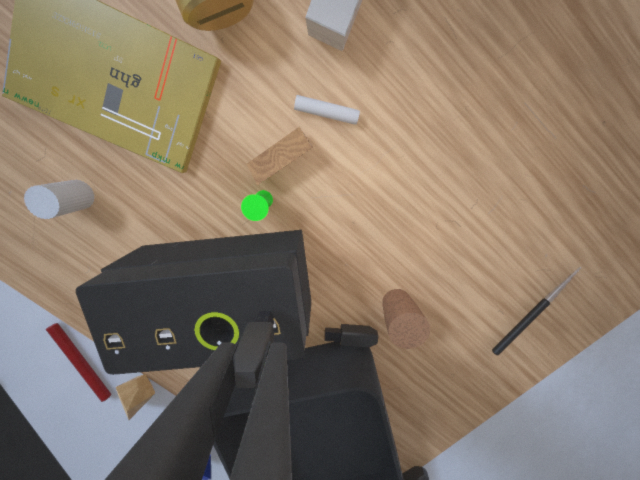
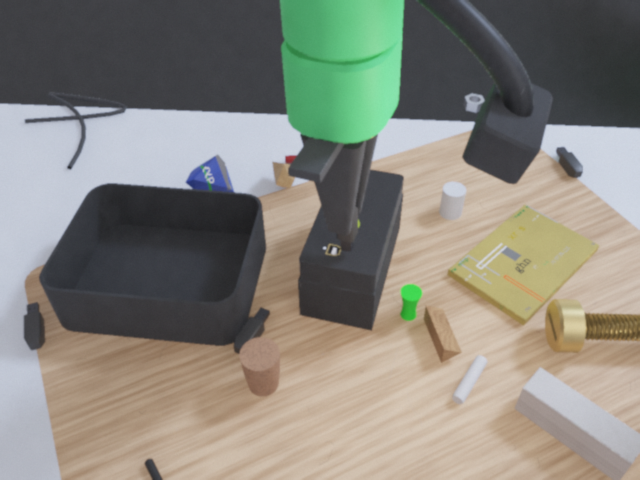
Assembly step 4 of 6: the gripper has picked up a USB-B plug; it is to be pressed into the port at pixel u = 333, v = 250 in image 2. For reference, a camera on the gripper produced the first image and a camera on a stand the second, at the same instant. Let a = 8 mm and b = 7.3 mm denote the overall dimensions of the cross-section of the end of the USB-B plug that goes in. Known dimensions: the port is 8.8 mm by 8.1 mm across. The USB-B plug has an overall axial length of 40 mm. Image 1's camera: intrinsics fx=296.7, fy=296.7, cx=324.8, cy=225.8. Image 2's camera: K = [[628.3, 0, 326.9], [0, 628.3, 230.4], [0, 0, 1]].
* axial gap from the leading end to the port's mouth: 6.0 mm
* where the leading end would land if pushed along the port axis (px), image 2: [347, 253]
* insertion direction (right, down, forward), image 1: [0.00, -0.28, 0.96]
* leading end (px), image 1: [265, 317]
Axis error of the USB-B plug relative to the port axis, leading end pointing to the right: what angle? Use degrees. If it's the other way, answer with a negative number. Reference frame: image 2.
2
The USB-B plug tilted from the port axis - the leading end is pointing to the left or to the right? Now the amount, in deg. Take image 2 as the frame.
2° right
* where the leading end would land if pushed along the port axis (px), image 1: [267, 310]
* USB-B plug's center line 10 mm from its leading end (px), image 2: [347, 237]
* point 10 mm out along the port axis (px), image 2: [333, 240]
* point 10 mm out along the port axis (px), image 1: [265, 339]
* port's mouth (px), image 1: [269, 327]
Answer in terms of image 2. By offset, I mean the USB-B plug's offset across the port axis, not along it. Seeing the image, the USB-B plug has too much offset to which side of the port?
The right
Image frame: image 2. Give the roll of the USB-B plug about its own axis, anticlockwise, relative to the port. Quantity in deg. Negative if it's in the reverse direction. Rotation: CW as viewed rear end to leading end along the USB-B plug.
-6
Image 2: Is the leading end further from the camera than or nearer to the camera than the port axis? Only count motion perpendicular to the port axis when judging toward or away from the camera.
nearer
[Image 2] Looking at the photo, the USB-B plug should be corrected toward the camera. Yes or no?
No
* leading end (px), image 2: [347, 247]
